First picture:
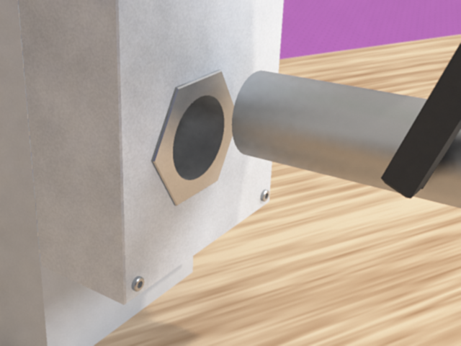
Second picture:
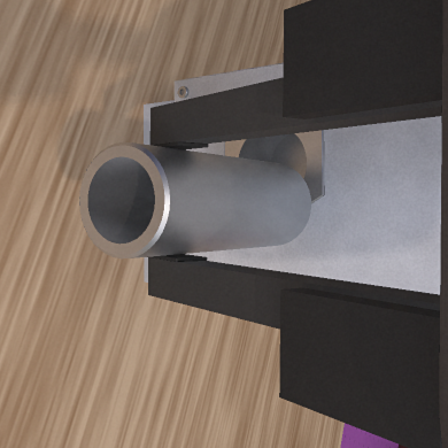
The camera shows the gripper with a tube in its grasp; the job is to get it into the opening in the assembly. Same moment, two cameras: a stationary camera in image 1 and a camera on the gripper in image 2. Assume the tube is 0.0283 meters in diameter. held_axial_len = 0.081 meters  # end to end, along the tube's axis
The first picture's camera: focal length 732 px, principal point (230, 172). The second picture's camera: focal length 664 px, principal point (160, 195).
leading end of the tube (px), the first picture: (255, 113)
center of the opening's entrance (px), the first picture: (199, 138)
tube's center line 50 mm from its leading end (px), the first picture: (400, 143)
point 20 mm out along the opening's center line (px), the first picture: (251, 154)
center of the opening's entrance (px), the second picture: (270, 164)
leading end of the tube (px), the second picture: (272, 204)
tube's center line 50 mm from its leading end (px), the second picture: (191, 202)
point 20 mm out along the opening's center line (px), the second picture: (241, 161)
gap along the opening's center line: 11.9 mm
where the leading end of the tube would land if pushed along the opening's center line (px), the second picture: (289, 204)
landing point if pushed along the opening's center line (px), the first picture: (225, 105)

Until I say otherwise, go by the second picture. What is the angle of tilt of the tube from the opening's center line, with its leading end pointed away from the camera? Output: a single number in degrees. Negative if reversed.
3.4

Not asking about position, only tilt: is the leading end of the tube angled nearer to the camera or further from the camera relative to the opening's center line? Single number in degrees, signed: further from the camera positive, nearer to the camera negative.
3.4

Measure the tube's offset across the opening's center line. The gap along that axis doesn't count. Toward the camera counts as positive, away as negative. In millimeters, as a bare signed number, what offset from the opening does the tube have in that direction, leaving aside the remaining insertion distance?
8.4

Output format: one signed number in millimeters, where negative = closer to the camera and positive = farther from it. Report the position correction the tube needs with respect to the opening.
8.4

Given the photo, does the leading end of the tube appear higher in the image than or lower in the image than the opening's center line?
lower

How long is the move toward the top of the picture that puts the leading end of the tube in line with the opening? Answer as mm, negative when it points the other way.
14.0

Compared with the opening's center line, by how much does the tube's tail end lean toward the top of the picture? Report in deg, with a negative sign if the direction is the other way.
0.6

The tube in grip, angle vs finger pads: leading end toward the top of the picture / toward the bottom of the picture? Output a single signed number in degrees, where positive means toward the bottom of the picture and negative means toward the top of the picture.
0.4

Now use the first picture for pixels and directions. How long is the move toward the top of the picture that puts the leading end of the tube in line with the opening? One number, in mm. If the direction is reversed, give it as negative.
-12.9

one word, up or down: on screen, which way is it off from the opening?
up

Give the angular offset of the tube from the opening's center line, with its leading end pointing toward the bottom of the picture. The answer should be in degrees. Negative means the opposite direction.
2.9

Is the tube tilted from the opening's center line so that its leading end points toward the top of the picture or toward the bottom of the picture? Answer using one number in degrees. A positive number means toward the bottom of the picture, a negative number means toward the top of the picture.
2.9
